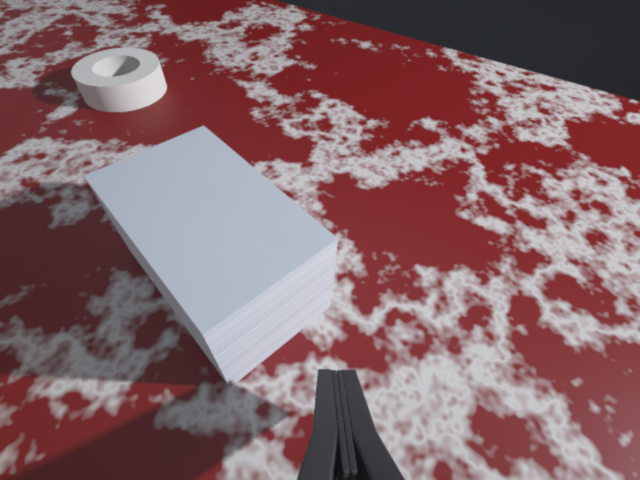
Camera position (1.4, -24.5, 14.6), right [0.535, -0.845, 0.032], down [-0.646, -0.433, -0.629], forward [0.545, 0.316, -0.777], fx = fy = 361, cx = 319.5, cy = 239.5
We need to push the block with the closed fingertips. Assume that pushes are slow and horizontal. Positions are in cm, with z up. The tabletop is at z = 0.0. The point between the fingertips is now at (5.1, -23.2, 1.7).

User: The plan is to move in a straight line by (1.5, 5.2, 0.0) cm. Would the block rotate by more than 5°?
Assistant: No

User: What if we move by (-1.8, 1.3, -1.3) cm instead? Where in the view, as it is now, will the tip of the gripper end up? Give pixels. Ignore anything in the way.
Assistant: (276, 423)

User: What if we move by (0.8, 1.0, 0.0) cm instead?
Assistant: (323, 354)
